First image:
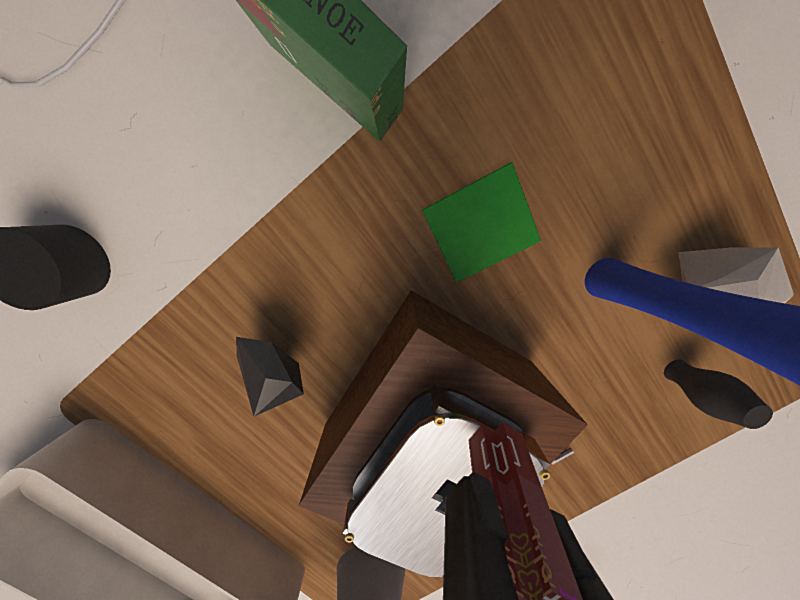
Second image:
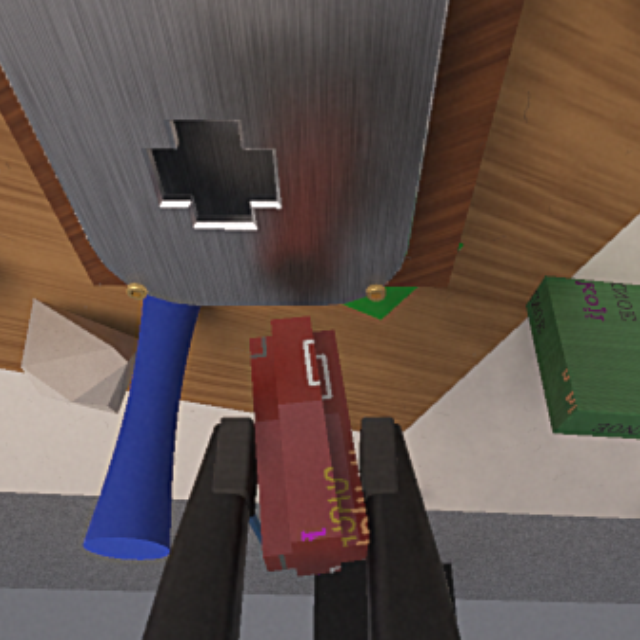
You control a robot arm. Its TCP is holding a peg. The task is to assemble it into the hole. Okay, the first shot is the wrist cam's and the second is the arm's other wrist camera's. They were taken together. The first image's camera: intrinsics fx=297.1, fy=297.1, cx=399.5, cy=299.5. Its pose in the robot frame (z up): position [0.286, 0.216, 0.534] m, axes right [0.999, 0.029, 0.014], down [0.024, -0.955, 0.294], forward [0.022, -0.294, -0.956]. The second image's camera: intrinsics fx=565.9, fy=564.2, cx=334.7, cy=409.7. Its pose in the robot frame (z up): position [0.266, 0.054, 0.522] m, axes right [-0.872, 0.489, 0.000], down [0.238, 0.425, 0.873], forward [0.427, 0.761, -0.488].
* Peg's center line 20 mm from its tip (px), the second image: x=302, y=423
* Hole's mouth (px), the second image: x=214, y=179
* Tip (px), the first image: x=496, y=445
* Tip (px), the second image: x=293, y=346
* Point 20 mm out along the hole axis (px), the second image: x=201, y=266
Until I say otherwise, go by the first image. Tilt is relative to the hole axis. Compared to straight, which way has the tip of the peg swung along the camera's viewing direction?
Away from the camera
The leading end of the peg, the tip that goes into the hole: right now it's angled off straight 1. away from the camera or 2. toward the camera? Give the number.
1
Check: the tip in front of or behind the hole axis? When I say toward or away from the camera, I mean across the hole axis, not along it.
In front
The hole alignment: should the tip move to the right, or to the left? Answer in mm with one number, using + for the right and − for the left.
-19
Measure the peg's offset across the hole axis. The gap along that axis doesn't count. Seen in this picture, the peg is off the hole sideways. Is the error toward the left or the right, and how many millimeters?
Toward the right, 19 mm
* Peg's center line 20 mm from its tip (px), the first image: x=508, y=497
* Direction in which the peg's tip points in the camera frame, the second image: [-0.13, -0.83, 0.54]
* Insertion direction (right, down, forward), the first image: [-0.01, -0.29, 0.96]
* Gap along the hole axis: 10 mm
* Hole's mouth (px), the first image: x=460, y=498
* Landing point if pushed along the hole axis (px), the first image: x=488, y=426
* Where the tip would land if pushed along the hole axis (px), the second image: x=294, y=311
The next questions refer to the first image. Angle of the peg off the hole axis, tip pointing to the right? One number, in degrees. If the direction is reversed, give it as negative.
8
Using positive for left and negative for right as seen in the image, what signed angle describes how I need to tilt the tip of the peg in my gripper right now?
8°
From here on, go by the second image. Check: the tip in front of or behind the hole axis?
Behind
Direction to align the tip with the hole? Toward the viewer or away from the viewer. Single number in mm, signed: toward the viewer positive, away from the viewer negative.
33
